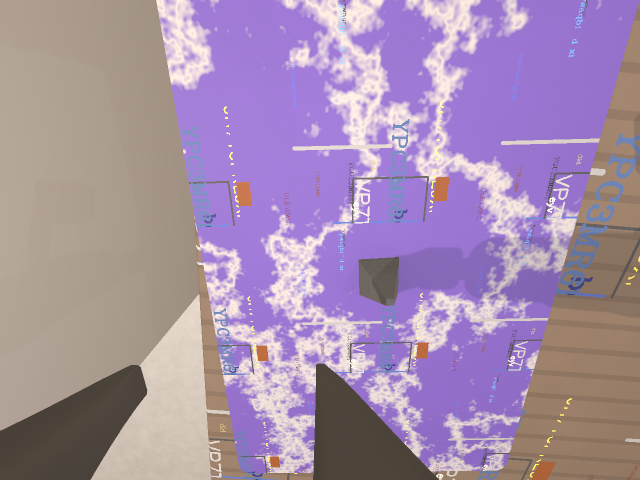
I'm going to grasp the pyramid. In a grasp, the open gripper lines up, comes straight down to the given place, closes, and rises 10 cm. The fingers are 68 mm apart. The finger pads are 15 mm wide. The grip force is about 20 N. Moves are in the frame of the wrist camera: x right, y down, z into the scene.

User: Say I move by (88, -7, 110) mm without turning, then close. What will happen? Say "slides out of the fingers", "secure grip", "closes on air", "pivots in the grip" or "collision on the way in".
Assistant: secure grip
